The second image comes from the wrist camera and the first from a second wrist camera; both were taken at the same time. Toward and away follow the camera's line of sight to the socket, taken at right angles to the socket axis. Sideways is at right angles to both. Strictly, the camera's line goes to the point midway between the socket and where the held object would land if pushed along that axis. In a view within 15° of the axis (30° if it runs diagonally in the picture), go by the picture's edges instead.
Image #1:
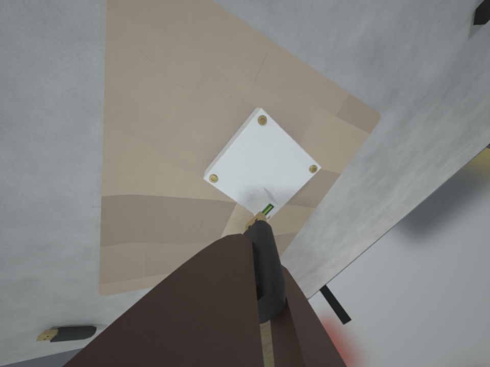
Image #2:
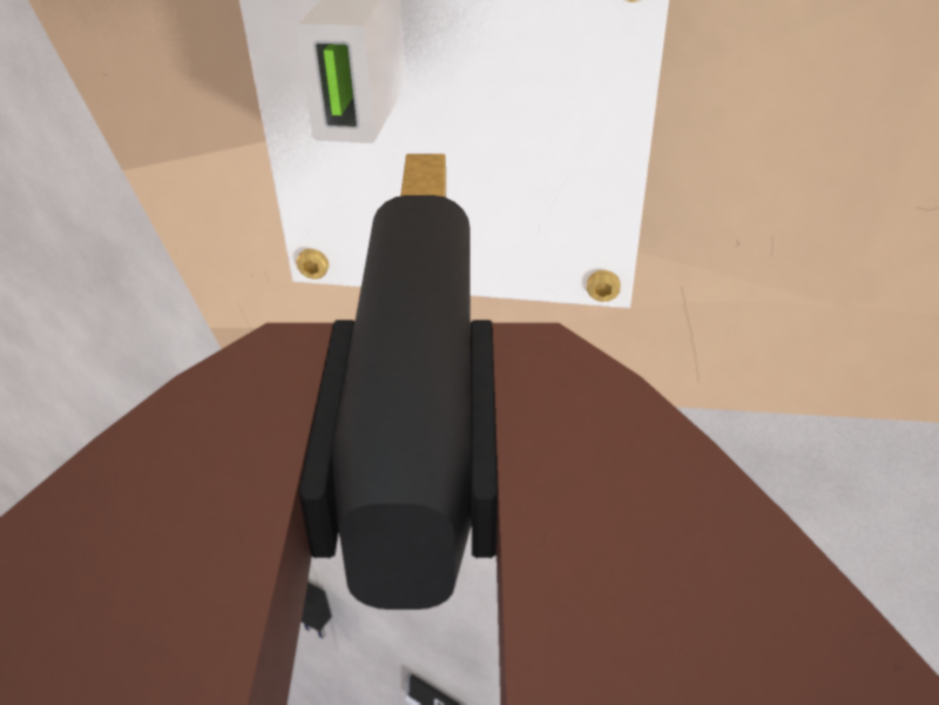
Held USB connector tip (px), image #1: (255, 220)
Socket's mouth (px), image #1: (266, 210)
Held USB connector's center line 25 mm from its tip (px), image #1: (258, 250)
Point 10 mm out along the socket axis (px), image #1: (269, 218)
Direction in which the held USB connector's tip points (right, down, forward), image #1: [0.00, -0.31, 0.95]
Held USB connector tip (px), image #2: (427, 200)
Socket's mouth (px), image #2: (337, 86)
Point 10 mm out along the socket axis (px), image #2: (316, 115)
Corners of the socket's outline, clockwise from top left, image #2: (315, 42), (348, 44), (357, 126), (326, 125)
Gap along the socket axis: 29.4 mm
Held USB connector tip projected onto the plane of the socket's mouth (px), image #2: (468, 97)
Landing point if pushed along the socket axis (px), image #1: (247, 195)
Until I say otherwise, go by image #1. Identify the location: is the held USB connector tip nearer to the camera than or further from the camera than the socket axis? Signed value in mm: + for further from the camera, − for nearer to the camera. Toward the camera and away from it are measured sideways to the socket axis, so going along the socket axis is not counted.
-17.2
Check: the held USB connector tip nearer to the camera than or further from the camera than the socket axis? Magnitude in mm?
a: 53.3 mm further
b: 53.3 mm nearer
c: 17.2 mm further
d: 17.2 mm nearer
d
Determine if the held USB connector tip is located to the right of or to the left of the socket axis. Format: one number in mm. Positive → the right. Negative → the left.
-8.6
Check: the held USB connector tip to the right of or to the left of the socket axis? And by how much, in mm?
8.6 mm left
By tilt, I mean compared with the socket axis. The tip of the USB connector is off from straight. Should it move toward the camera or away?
toward
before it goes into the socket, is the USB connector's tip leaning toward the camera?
no
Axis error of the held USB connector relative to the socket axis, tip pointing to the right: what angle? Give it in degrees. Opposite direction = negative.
5
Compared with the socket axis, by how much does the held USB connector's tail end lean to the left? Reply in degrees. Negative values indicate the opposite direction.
5
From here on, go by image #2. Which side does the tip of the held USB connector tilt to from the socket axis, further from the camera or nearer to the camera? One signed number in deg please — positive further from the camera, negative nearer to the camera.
5
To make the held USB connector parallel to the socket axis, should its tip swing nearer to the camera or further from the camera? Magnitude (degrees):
5 degrees nearer
